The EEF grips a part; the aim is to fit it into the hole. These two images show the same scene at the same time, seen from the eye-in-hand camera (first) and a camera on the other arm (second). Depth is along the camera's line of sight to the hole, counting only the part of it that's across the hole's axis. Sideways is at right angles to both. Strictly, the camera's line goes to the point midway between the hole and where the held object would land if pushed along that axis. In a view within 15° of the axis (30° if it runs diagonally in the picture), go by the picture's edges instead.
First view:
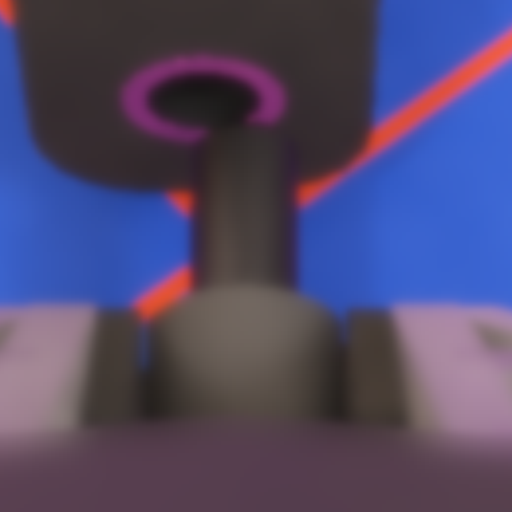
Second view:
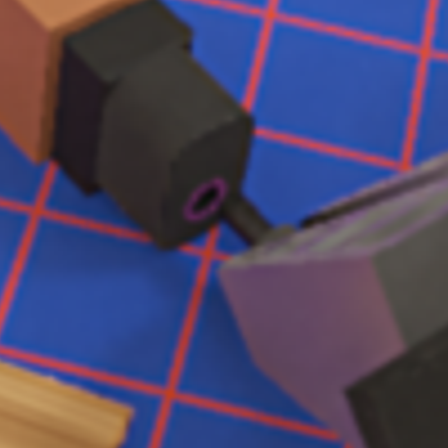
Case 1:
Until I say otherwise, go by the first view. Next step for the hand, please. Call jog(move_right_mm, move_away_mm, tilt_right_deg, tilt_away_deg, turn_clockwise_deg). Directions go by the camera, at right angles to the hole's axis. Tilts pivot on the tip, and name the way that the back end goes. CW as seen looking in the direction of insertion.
jog(-2.1, 1.1, 0, 0, 0)

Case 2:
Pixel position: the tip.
(244, 138)

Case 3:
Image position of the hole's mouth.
(203, 100)

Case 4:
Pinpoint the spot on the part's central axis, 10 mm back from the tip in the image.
(244, 313)

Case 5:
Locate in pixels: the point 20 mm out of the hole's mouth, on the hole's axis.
(201, 453)

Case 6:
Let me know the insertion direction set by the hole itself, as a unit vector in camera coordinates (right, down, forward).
[0.00, -0.90, 0.43]

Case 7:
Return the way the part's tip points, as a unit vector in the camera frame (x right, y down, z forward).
[0.00, -0.90, 0.43]

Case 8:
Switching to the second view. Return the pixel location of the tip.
(227, 201)

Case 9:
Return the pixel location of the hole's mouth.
(205, 200)

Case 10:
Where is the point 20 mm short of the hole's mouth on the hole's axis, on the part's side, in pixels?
(284, 282)

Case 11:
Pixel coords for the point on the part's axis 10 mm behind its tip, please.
(266, 242)

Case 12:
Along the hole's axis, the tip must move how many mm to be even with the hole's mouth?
2.9 mm

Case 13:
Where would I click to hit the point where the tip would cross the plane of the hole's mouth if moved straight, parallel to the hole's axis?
(216, 190)

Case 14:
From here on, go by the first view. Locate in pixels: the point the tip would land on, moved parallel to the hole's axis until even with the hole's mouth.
(244, 89)

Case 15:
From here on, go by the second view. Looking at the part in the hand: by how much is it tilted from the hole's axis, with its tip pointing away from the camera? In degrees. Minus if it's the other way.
0.0
